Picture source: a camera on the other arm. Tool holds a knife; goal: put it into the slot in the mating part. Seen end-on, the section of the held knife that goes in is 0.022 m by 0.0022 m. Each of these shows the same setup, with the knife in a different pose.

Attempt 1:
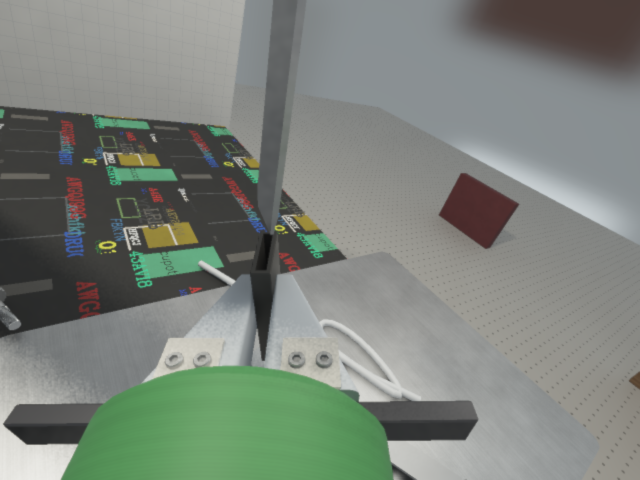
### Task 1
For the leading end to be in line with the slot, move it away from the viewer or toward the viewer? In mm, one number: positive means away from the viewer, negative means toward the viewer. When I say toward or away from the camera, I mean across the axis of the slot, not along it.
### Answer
-8

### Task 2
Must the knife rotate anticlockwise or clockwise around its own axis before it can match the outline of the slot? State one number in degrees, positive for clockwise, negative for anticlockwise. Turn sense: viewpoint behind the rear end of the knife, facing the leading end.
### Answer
21

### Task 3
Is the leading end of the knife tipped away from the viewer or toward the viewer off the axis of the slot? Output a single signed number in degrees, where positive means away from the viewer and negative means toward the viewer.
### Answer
2

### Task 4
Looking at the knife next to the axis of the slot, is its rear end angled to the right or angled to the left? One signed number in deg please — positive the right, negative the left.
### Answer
9
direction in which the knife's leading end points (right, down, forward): [-0.18, 0.80, 0.57]

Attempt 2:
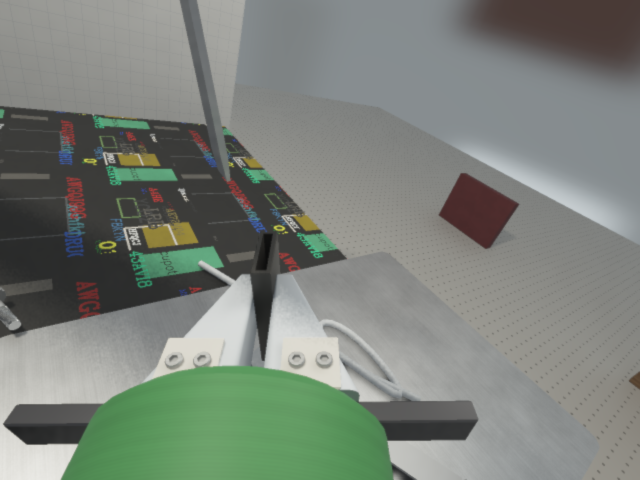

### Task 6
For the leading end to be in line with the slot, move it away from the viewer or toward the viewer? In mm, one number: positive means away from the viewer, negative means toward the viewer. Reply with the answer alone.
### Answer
-12

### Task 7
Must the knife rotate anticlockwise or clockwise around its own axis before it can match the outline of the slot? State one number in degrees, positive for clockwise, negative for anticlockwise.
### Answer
23

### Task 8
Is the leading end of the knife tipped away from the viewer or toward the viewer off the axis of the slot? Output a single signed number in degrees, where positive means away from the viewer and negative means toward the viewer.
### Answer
-10

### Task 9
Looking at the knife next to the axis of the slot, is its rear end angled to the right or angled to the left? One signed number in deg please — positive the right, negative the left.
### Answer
-3
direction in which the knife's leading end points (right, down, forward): [0.08, 0.90, 0.43]

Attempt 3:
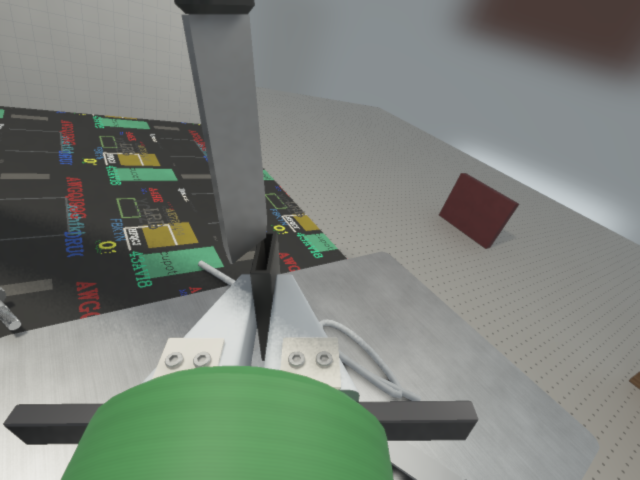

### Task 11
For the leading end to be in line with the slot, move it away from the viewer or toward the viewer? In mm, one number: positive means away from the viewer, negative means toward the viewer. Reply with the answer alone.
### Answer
-2

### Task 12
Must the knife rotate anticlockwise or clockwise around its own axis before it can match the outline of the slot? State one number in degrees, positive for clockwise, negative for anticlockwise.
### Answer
-30

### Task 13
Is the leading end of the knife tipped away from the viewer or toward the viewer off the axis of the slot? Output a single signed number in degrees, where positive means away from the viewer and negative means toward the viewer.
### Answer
0

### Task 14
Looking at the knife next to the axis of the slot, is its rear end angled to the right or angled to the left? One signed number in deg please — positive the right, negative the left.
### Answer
0
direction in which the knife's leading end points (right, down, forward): [-0.02, 0.82, 0.57]

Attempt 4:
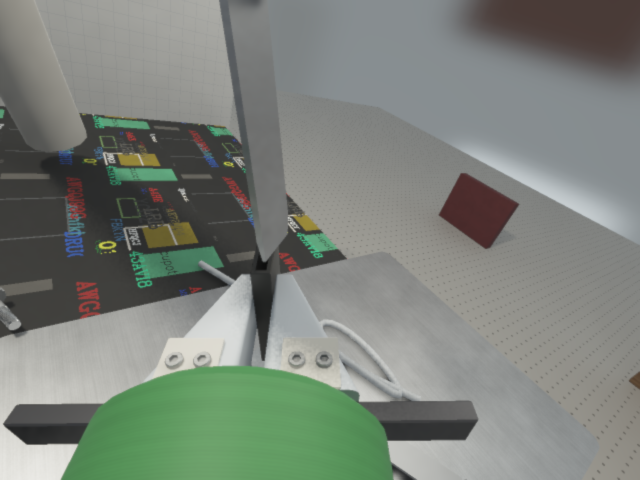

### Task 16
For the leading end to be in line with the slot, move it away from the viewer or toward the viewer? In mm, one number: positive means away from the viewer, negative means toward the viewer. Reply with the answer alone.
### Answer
4

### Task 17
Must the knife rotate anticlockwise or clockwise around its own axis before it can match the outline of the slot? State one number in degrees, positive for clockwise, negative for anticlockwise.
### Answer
-18

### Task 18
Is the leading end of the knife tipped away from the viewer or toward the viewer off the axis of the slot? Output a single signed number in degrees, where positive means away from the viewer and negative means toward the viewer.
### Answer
-5

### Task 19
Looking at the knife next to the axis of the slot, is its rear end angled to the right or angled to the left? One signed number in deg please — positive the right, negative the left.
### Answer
-2
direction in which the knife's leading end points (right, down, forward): [0.04, 0.87, 0.50]

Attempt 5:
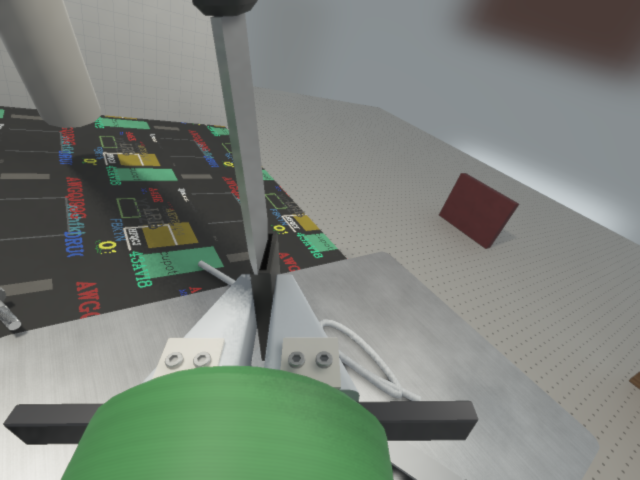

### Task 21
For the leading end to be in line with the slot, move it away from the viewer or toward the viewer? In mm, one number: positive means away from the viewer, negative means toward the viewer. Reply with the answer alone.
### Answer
4

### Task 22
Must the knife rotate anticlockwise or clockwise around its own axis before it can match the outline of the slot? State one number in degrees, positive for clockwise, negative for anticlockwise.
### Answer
-4

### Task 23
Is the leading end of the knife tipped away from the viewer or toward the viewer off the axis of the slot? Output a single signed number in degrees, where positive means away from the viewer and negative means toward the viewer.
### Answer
3

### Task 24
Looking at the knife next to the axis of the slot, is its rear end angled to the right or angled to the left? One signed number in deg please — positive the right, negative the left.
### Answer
-1
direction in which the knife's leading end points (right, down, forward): [-0.01, 0.78, 0.62]
